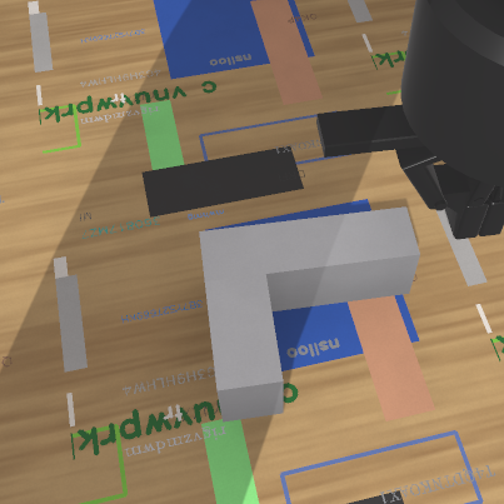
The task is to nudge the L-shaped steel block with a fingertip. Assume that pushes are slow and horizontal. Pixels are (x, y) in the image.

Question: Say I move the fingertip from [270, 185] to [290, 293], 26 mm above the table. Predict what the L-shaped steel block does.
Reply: It slides along with almost no turn.
